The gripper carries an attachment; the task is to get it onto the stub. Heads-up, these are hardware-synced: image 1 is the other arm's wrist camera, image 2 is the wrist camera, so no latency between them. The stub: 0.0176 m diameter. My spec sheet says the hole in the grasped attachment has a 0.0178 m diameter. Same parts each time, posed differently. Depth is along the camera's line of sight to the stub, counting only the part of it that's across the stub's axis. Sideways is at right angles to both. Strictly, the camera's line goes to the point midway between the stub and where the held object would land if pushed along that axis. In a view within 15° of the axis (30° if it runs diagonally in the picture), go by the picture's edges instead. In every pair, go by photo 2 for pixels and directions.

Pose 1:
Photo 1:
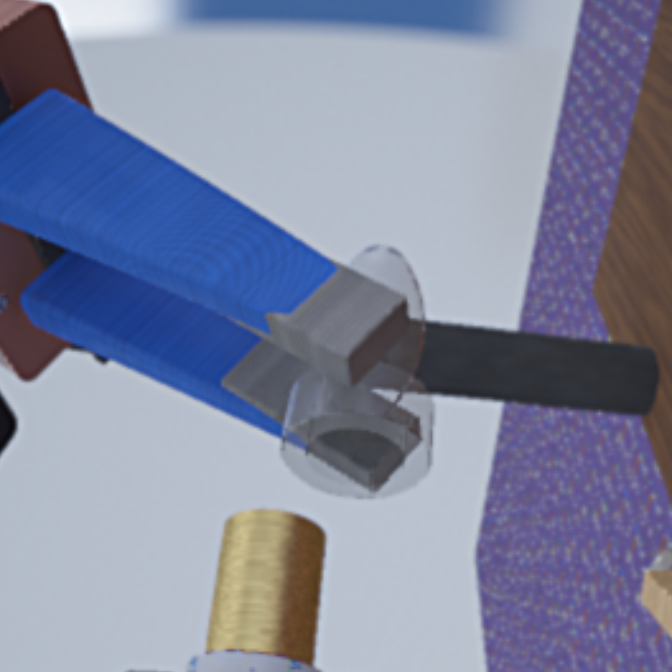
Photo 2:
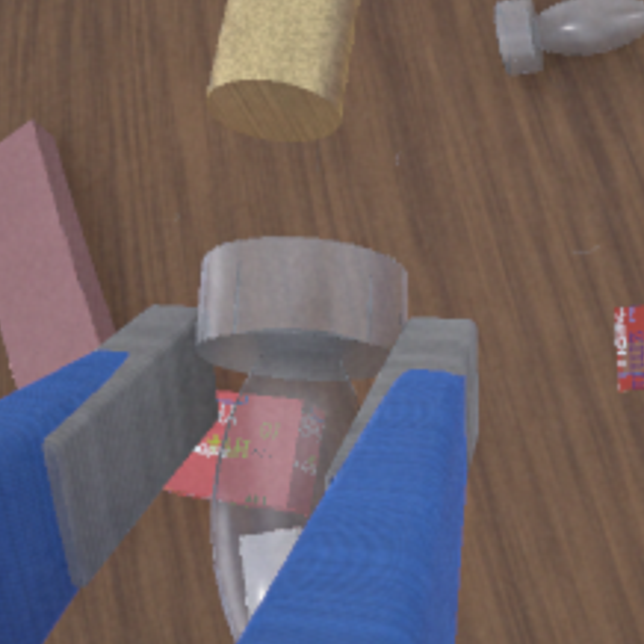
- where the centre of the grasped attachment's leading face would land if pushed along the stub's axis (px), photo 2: (320, 151)

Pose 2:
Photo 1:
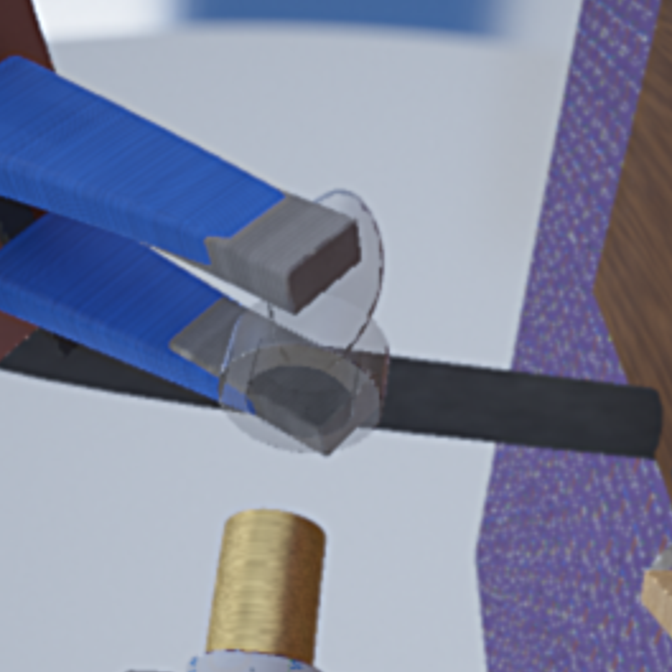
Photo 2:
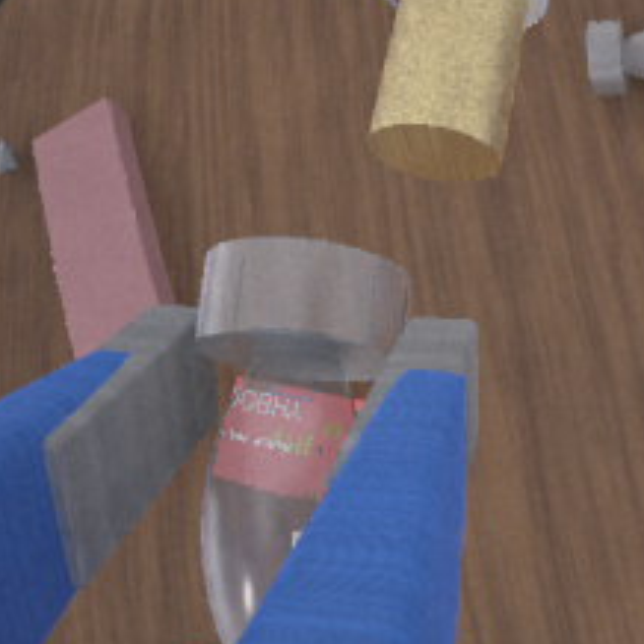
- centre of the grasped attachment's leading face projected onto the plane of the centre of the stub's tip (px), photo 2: (332, 158)

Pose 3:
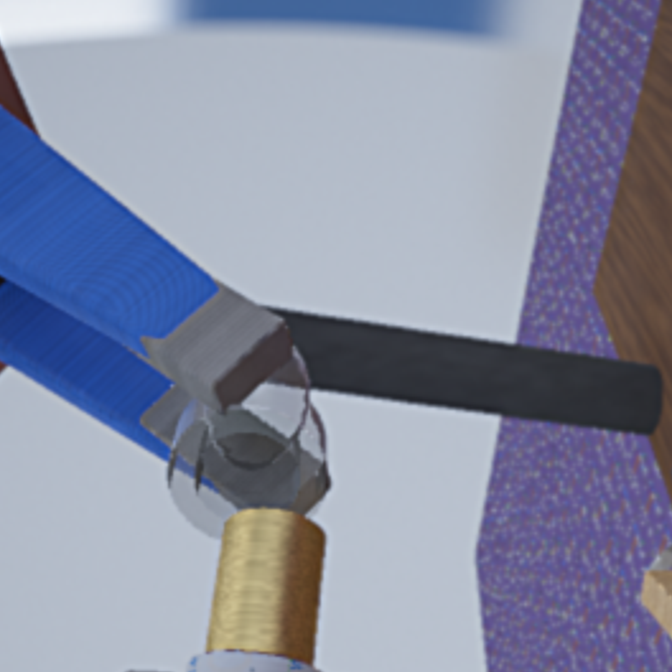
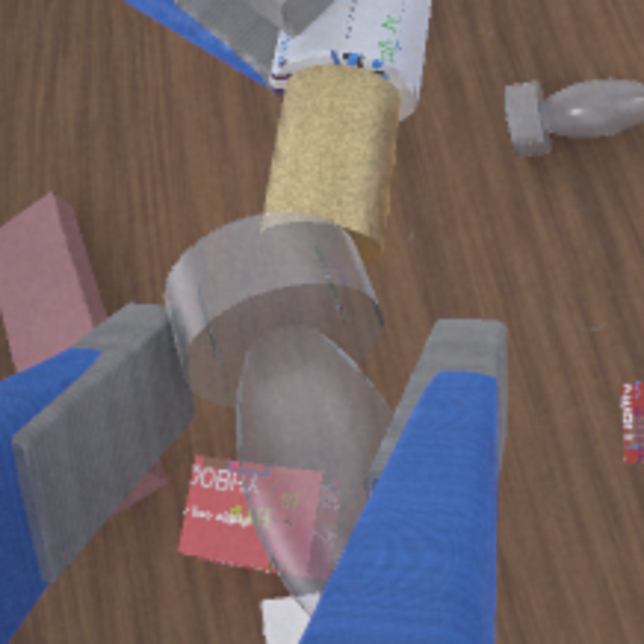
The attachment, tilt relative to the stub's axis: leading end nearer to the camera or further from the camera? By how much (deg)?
20 degrees further
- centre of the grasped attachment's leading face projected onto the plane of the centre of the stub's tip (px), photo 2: (268, 233)
